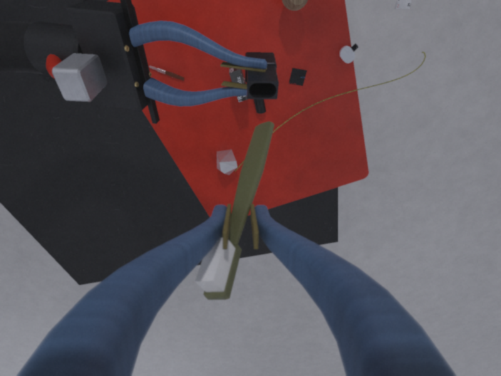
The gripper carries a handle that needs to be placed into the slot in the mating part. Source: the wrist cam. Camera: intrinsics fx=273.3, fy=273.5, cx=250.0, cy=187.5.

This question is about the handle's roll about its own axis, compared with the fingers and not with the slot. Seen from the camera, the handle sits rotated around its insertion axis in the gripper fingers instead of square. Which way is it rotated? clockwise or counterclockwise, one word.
counterclockwise

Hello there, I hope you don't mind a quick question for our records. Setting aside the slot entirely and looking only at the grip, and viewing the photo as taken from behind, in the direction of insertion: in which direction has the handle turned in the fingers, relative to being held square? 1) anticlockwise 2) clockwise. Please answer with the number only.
1

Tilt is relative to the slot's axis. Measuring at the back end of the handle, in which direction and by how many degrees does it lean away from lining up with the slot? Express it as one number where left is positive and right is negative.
+12°

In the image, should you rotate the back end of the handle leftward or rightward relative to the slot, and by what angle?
Rightward, 12°

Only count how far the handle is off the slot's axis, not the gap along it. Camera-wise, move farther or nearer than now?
Nearer

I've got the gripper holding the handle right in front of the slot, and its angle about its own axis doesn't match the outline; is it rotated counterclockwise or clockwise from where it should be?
It's rotated 26° counterclockwise from where it should be.

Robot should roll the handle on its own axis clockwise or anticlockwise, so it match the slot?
clockwise
